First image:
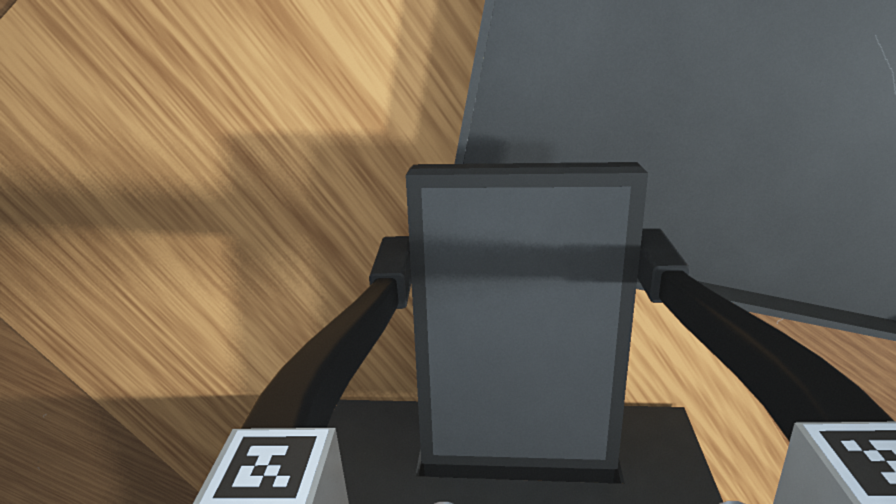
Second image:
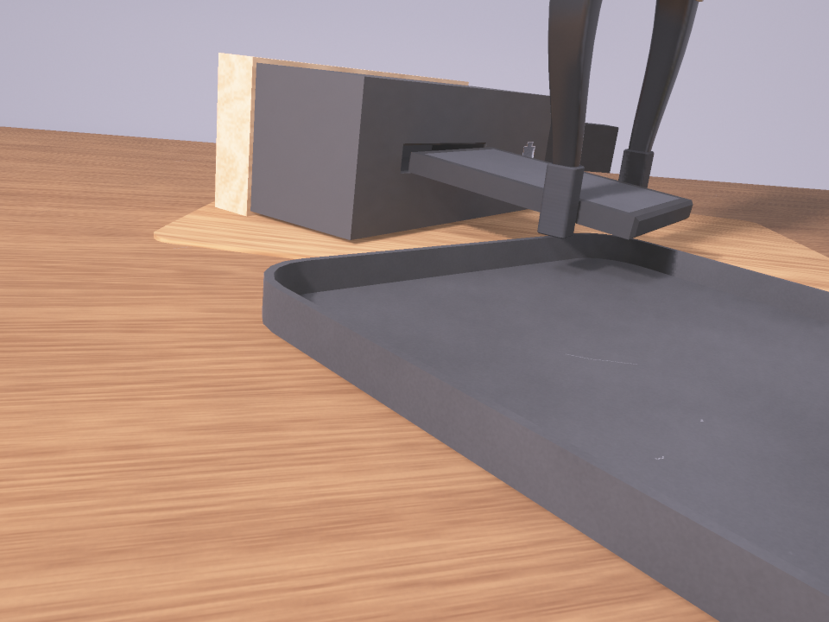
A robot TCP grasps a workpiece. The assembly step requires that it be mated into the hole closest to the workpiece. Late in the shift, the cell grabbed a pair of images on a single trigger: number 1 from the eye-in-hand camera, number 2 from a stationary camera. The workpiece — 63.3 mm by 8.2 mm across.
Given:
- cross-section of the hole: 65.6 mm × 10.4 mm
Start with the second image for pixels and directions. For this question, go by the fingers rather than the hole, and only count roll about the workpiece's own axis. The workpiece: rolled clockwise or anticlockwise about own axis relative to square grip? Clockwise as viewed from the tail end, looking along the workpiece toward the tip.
Clockwise

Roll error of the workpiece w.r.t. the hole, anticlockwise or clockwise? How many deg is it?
Anticlockwise, 1 deg

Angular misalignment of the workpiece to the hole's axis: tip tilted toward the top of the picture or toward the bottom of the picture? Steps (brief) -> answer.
Tip at (450, 157)
50 mm back along its center line: (549, 185)
If it were straight, that would be at (551, 177)
The difference has a component of 8.9 px toward the bottom of the picture
At about 2.5 px/mm, that's 8.9 / 2.5 = 3.6 mm
Its tail end leans asin(3.6 / 50) = 4° that way, so its tip points toward the top of the picture
So: Up

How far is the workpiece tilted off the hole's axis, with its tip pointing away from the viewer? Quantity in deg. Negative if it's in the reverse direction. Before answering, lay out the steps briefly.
Tip at (450, 157)
50 mm back along its center line: (549, 185)
If it were straight, that would be at (551, 177)
The difference has a component of 0.5 px toward the viewer
At about 1.02 px/mm, that's 0.5 / 1.02 = 0.5 mm
Its tail end leans asin(0.5 / 50) = 1° that way, so its tip points away from the viewer
So: 1
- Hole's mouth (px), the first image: (517, 465)
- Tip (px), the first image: (517, 460)
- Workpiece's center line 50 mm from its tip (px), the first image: (520, 328)
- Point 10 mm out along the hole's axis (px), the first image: (517, 442)
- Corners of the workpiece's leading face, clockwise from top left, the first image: (427, 452), (608, 457), (611, 469), (426, 463)
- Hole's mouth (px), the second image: (446, 156)
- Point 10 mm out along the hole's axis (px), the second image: (465, 160)
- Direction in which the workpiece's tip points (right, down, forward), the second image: [-0.78, -0.34, 0.52]
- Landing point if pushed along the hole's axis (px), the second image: (446, 157)
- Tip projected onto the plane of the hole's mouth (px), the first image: (517, 465)

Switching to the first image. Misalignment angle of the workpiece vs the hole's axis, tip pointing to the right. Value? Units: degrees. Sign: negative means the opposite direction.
-1

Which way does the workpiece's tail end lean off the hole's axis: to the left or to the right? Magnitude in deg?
Right, 1 deg

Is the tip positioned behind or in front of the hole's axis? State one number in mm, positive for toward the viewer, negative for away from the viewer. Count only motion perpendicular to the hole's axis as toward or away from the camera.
-0.1
